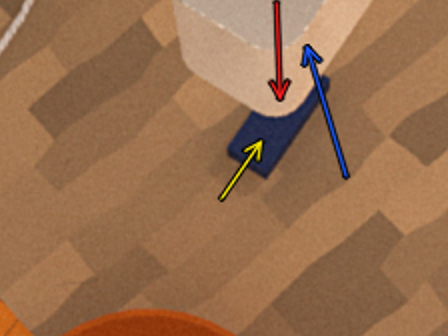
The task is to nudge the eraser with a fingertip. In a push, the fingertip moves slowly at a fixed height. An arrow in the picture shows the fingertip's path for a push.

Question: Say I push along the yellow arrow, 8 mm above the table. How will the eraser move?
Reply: It slides along with almost no turn.
